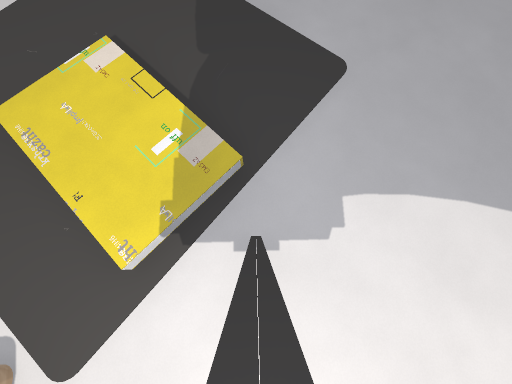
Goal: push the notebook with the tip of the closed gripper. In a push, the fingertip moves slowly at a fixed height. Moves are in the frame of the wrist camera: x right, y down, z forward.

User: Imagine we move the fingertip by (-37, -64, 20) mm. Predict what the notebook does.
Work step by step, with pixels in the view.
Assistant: The push goes from (256, 246) to (194, 134).
In the view, it goes mostly up.
The center of mass is at (117, 138).
The push's line passes right of the center of mass.
Pushing up, right of the center of mass, turns it counterclockwise.
Answer: It slides, and turns counterclockwise by about 20° (seen from above).
